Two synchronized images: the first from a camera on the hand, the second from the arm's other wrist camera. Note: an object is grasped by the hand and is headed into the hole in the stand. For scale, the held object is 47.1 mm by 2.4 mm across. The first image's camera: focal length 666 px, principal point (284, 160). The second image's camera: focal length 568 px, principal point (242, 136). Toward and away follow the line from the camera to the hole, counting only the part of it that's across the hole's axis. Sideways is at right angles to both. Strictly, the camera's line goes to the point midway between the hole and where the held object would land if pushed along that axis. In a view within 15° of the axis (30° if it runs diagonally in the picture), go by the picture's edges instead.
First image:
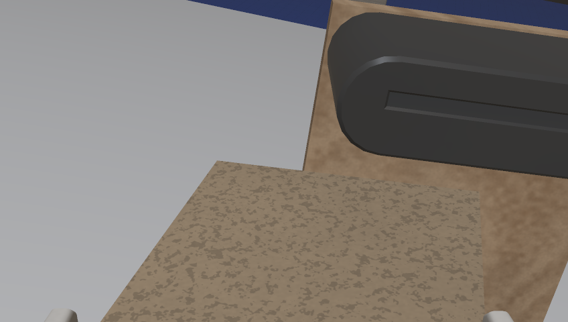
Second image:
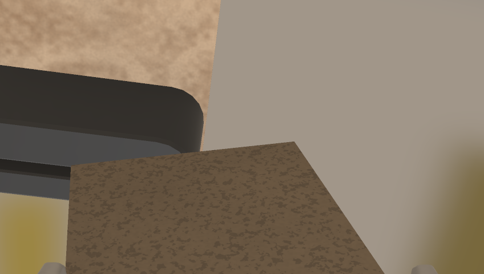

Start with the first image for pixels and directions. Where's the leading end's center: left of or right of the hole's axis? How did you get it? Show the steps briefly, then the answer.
Leading end at (342, 180), hole at (514, 116)
Gap along the axis ≈ 8.8 mm
Pushed straight in, it lands at (339, 158)
Its miss has a component of 177.4 px left
Scale that way ≈ 5.44 px/mm
Offset = 177.4 / 5.44 = 32.6 mm
=> left
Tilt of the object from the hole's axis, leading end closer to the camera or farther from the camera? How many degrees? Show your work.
Leading end at (342, 180)
30 mm back along its center line: (309, 280)
If it were straight, that would be at (359, 285)
The difference has a component of 19.3 px closer to the camera
At about 5.96 px/mm, that's 19.3 / 5.96 = 3.2 mm
Its tail end leans asin(3.2 / 30) = 6° that way, so its leading end points farther from the camera
=> 6° farther
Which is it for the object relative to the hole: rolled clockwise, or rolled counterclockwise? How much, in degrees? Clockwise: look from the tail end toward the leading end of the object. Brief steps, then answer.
Across its leading end, its midline runs from (217, 165) to (478, 197)
Matched to the hole, that would run from (218, 151) to (474, 212)
So it's rolled about 7° counterclockwise
=> 7° counterclockwise
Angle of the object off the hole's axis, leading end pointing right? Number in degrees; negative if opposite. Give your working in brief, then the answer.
Leading end at (342, 180)
30 mm back along its center line: (309, 280)
If it were straight, that would be at (359, 285)
The difference has a component of 43.3 px left
At about 7.01 px/mm, that's 43.3 / 7.01 = 6.2 mm
Its tail end leans asin(6.2 / 30) = 12° that way, so its leading end points right
=> 12
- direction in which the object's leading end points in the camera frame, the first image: [0.23, -0.44, 0.87]
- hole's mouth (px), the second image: (53, 171)
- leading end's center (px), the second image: (187, 157)
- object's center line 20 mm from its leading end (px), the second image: (203, 210)
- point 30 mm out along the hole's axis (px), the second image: (5, 254)
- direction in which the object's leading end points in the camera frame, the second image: [-0.23, -0.45, 0.86]
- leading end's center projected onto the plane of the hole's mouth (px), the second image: (190, 138)
